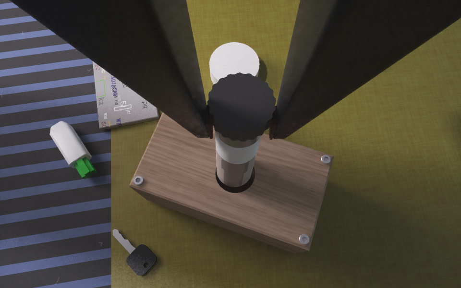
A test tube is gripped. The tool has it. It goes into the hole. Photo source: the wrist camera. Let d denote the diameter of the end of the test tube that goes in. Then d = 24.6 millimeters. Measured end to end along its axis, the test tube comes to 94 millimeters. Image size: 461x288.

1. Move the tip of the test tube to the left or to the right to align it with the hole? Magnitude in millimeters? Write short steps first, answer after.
Lower end at [234, 170], hole at [235, 173]
Gap along the axis ≈ 1.0 mm
Pushed straight in, it lands at [234, 170]
Its miss has a component of 1.1 px to the left
Scale that way ≈ 1.42 px/mm
Offset = 1.1 / 1.42 = 0.8 mm
=> 0.8 mm right
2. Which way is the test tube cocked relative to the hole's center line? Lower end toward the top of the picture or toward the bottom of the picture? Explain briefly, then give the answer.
Lower end at [234, 170]
50 mm back along its center line: [237, 141]
If it were straight, that would be at [235, 147]
The difference has a component of 5.9 px toward the top of the picture
At about 1.67 px/mm, that's 5.9 / 1.67 = 3.5 mm
Its back end leans asin(3.5 / 50) = 4° that way, so its lower end points toward the bottom of the picture
=> down
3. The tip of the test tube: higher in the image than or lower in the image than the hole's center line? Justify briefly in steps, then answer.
Lower end at [234, 170], hole at [235, 173]
Gap along the axis ≈ 1.0 mm
Pushed straight in, it lands at [234, 170]
Its miss has a component of 2.4 px toward the top of the picture
Scale that way ≈ 1.38 px/mm
Offset = 2.4 / 1.38 = 1.7 mm
=> higher
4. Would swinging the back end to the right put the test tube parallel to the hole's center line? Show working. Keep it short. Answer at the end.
Lower end at [234, 170]
50 mm back along its center line: [237, 141]
If it were straight, that would be at [235, 147]
The difference has a component of 2.3 px to the right
At about 1.77 px/mm, that's 2.3 / 1.77 = 1.3 mm
Its back end leans asin(1.3 / 50) = 1° that way, so its lower end points to the left
=> no
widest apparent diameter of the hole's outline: 40 px
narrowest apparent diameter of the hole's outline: 38 px
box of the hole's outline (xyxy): [215, 154, 255, 193]
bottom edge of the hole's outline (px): [235, 193]
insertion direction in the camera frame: [0.00, 0.33, 0.94]
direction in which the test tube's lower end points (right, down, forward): [-0.03, 0.40, 0.92]
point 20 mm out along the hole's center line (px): [235, 165]
